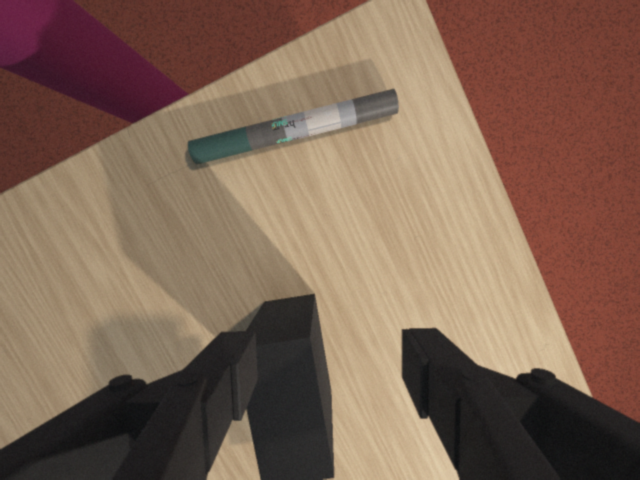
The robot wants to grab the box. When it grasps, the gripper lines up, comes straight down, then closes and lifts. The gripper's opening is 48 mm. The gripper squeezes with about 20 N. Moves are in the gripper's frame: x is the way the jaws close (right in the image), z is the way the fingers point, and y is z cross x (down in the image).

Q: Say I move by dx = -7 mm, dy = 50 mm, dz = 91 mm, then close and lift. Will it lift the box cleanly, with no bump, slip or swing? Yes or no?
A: No
